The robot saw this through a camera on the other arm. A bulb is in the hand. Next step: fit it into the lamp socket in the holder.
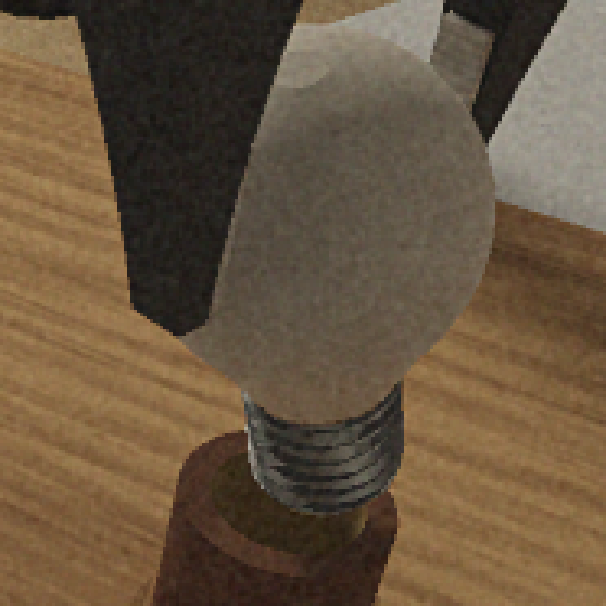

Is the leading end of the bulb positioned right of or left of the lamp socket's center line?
Right

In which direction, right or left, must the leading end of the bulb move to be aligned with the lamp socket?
Left

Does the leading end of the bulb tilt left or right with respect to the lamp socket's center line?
Right

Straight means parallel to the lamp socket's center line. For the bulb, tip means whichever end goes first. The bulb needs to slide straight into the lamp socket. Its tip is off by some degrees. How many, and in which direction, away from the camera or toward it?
17.9 degrees, away from the camera.

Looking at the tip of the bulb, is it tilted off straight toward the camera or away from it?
Away

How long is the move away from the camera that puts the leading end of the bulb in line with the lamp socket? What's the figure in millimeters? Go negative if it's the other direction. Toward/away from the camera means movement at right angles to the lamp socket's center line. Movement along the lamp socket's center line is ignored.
-2.1
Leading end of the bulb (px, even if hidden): [326, 457]
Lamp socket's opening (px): [288, 499]
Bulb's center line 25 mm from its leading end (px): [319, 360]
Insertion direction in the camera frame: [-0.14, 0.77, 0.62]
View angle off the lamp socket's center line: 51.2°
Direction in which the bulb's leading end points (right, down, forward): [0.14, 0.60, 0.79]
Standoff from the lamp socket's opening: 9.3 mm
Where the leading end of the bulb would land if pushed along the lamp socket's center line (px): [314, 498]
